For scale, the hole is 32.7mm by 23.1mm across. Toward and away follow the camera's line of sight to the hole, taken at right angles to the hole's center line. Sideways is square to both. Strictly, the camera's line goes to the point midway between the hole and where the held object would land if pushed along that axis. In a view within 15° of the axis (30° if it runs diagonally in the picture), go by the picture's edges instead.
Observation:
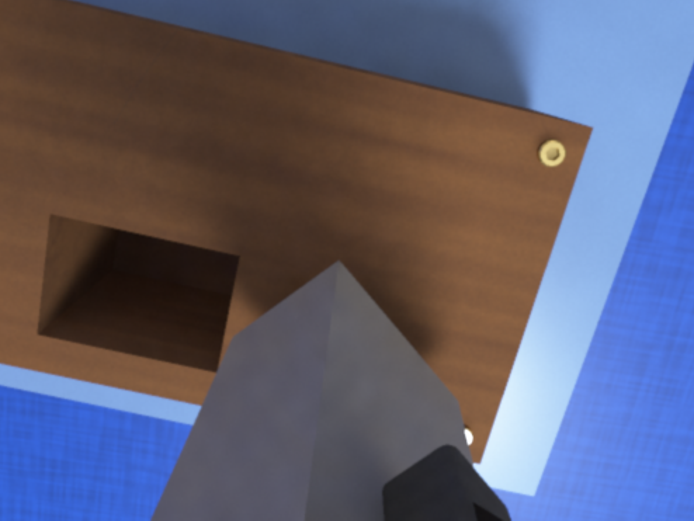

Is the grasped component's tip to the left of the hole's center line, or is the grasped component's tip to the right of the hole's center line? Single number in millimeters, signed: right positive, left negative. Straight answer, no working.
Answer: 37.5
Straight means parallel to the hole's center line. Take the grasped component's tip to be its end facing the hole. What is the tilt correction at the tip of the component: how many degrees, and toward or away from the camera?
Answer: 3° away from the camera
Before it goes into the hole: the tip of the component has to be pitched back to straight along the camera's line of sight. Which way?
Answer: Away from the lens
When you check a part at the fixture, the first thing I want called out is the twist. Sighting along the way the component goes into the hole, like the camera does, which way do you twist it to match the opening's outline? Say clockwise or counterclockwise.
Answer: counterclockwise
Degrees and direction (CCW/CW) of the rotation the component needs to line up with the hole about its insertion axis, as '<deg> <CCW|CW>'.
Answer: 39 CCW
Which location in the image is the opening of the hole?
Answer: (136, 296)
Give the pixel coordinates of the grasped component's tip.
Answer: (346, 366)
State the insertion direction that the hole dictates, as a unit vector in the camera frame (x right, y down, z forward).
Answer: [0.01, -0.23, 0.97]
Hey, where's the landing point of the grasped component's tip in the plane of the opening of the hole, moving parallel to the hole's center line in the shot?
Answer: (347, 345)
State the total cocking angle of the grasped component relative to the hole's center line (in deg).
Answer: 3
